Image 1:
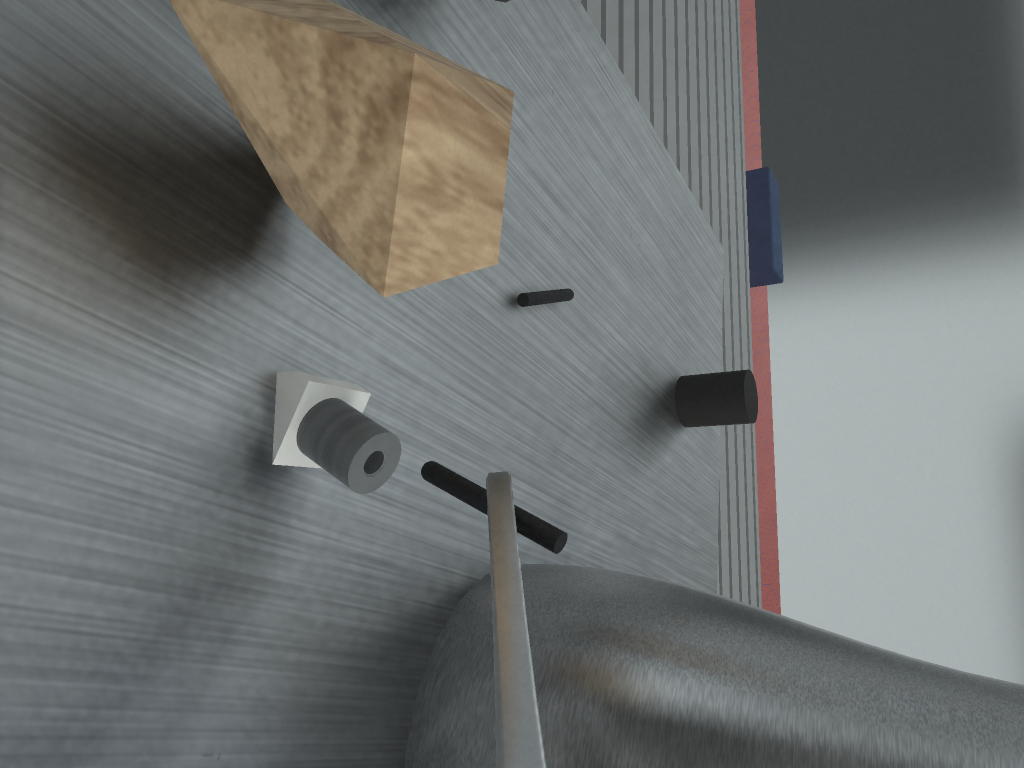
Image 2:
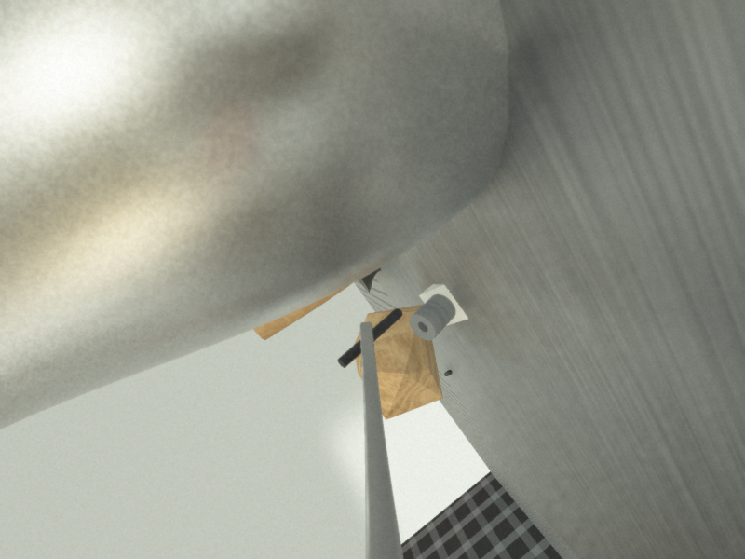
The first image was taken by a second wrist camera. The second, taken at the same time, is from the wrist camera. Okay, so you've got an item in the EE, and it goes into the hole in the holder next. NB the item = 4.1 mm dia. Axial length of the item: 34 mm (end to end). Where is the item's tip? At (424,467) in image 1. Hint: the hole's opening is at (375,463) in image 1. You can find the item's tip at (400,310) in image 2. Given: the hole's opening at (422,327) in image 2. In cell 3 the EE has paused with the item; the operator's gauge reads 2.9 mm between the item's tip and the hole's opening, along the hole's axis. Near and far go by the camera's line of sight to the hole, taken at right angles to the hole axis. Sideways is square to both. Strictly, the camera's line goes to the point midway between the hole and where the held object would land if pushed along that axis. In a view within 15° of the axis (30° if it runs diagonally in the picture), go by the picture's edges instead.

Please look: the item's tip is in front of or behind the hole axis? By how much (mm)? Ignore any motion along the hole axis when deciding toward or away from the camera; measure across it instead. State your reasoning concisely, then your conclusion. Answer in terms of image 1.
Image 1: tip at (424,467), hole at (375,463)
Image 2: tip at (400,310), hole at (422,327)
Let g be the gap along the axis, d the offset away from image 1's camera, and s the offset downward in image 1
s ≈ -4.6 mm
In image 1 it looks 8.3 mm out along the axis: 0.8 g + 0.6 d + 0.01 s = 8.3
In image 2 it looks 1.3 mm out along the axis: 0.82 g - 0.32 d - 0.48 s = 1.3
Solving: g = 2.8 mm, d = 10.1 mm
Final answer: 10.1 mm behind
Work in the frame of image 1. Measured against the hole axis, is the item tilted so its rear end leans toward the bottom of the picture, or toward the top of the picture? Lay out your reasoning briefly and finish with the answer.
Tip at (424,467)
30 mm back along its center line: (544,534)
If it were straight, that would be at (540,545)
The difference has a component of 11.5 px toward the top of the picture
At about 5.66 px/mm, that's 11.5 / 5.66 = 2.0 mm
Its rear end leans asin(2.0 / 30) = 4° that way, so its tip points toward the bottom of the picture
Final answer: up
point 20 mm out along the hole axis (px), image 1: (450,515)
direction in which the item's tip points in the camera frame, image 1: [-0.78, -0.34, 0.53]
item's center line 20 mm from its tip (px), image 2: (367,340)
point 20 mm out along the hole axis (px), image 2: (392,358)
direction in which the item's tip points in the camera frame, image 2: [0.68, -0.53, 0.51]
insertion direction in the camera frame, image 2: [0.65, -0.51, 0.57]
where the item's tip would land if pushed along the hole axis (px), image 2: (404,306)
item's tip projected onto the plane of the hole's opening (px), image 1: (414,460)
